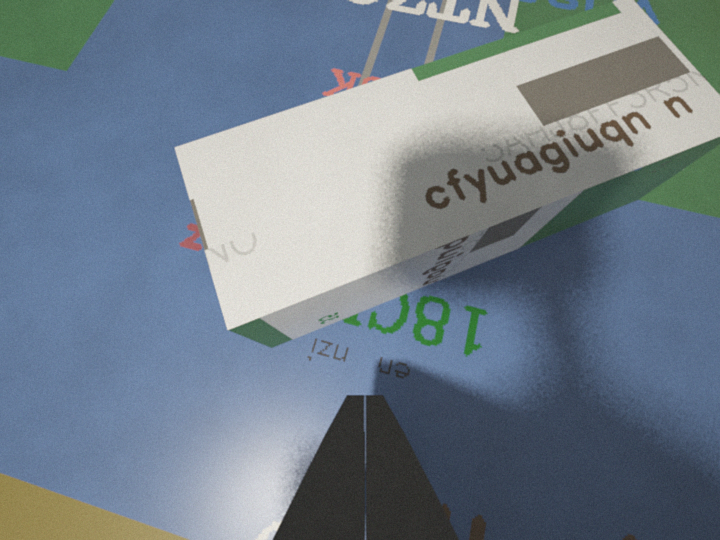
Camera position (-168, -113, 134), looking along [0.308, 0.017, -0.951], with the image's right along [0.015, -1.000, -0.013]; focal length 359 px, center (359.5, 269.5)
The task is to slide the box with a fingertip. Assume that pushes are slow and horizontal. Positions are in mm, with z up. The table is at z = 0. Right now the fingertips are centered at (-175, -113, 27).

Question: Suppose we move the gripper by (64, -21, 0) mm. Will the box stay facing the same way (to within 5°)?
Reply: No
